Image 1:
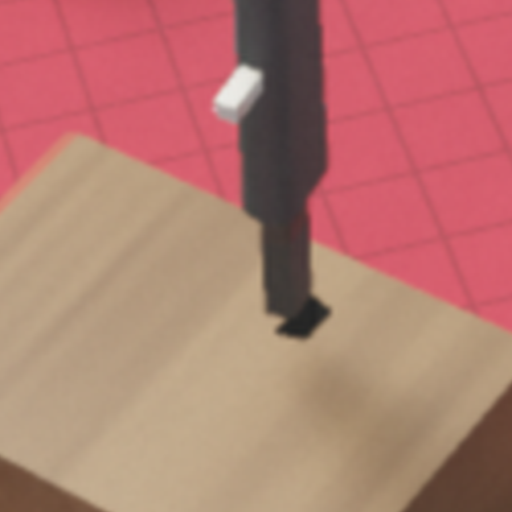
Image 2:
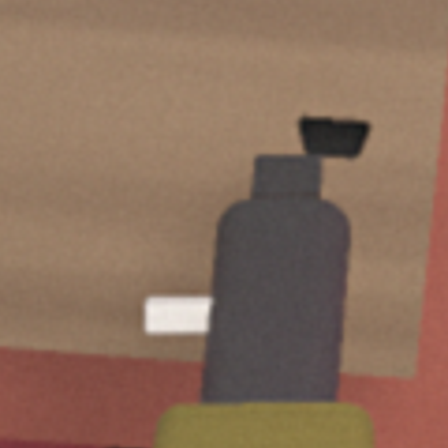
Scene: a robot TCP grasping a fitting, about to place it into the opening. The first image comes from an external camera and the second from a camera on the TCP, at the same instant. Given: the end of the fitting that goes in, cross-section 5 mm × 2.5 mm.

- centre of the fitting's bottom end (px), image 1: (290, 300)
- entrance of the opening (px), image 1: (305, 319)
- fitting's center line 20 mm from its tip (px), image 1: (282, 129)
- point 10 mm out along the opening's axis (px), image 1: (301, 235)
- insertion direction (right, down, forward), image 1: [0.09, 0.61, 0.79]
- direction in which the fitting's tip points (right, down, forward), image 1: [0.09, 0.58, 0.81]
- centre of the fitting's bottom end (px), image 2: (289, 169)
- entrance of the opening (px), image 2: (333, 137)
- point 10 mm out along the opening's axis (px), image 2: (335, 175)
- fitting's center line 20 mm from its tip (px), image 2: (280, 263)
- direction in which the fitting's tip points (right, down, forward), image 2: [0.04, -0.36, 0.93]
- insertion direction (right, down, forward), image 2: [0.01, -0.33, 0.94]
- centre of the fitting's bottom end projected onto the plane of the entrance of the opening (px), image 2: (289, 147)
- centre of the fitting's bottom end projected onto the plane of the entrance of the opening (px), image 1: (293, 347)
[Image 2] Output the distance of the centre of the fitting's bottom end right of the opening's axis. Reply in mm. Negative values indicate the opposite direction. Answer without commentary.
-3
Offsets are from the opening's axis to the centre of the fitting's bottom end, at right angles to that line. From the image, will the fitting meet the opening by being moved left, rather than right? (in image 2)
No
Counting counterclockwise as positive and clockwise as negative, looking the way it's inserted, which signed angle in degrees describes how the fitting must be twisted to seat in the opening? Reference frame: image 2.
-5.7°
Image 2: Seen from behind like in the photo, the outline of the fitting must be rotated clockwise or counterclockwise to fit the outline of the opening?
clockwise
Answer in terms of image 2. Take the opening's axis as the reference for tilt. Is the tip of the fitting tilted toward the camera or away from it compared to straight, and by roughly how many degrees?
Toward the camera, 1.6°
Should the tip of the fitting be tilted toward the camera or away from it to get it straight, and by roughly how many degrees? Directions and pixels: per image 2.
Away from the camera, 1.6°
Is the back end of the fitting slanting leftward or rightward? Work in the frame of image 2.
It slants leftward.
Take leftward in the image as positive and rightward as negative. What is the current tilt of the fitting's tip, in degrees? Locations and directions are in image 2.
-1.8°
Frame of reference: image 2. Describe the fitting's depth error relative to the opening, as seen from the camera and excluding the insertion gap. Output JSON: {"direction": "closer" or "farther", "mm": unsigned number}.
{"direction": "farther", "mm": 1}
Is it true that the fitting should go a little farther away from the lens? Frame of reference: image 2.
No
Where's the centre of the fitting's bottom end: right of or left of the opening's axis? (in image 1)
left
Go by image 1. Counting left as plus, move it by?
-1 mm
